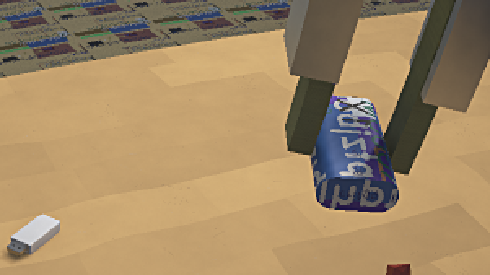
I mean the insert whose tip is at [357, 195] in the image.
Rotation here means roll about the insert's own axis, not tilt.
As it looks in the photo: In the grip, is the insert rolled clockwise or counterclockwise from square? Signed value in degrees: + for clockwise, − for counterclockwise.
-9
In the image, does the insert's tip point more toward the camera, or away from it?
toward
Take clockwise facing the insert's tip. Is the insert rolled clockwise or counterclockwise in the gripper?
counterclockwise
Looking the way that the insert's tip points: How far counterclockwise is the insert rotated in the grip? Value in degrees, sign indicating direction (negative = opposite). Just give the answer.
-9
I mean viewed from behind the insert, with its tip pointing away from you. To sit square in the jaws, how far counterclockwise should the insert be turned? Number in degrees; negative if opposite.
+9
